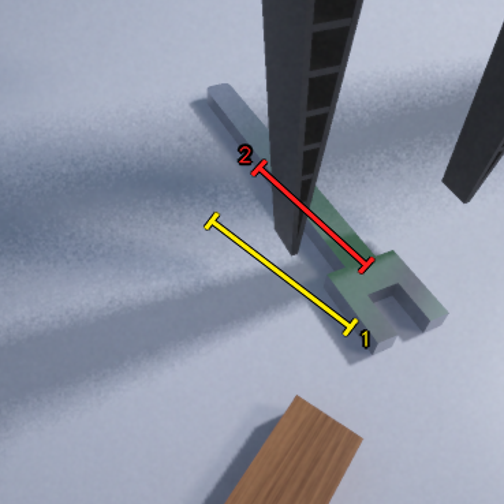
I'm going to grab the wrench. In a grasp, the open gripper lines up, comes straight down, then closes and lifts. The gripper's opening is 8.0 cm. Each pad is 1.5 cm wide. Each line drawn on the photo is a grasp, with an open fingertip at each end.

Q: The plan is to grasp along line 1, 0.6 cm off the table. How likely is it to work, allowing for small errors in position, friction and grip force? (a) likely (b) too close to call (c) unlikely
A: c
